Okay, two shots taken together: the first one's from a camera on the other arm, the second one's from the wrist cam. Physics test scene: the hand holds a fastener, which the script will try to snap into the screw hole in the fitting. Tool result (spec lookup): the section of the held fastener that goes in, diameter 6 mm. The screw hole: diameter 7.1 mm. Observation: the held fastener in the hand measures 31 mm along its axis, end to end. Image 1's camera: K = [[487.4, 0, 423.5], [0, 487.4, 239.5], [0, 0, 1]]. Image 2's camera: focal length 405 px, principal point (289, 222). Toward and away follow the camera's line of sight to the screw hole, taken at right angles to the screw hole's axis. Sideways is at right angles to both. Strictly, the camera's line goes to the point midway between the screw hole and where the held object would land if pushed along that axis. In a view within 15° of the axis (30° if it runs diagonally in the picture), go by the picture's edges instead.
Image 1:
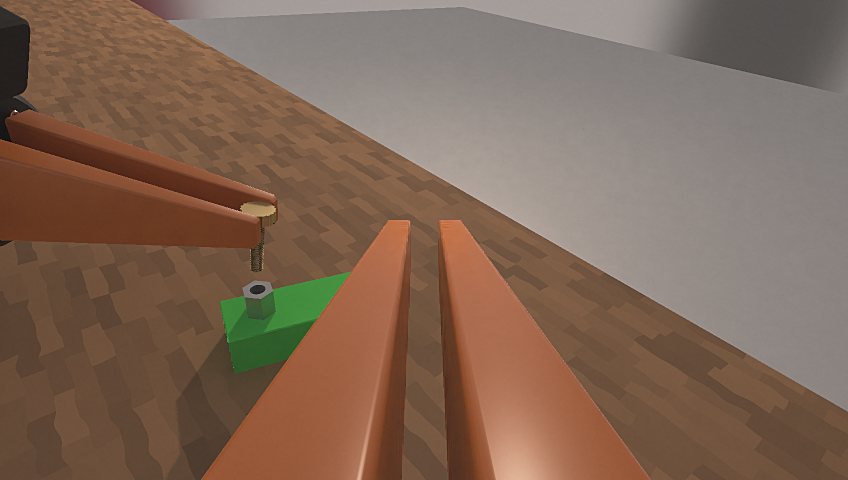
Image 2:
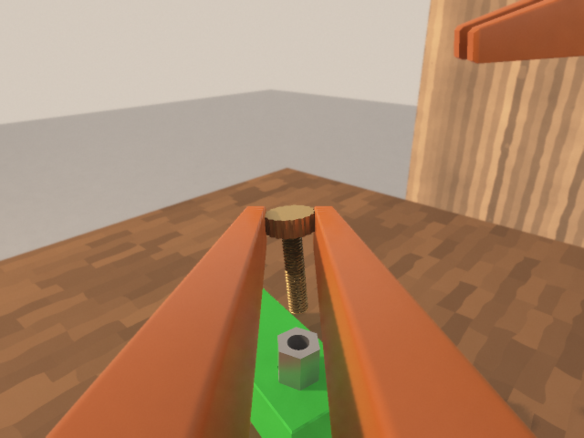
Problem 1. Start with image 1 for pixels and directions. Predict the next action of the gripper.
Swing the fastener's top 8 degrees to the left, pivoting on its leading end. Shift the fastener 0.7 mm to the left. Then slide it straight in.
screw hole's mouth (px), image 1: (257, 289)
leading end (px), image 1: (256, 269)
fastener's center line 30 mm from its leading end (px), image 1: (258, 210)
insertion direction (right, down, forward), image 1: [-0.07, 0.84, 0.54]
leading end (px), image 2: (298, 309)
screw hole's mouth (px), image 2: (298, 342)
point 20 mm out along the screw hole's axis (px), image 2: (298, 288)
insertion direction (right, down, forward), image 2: [0.00, 0.91, 0.42]
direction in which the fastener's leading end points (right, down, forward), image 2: [0.09, 0.94, 0.32]
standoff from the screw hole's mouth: 11.8 mm
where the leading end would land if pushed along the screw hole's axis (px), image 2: (298, 340)
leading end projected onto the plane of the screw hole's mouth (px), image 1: (259, 289)
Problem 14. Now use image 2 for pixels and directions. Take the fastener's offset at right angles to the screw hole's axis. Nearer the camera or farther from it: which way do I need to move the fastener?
Nearer the camera.
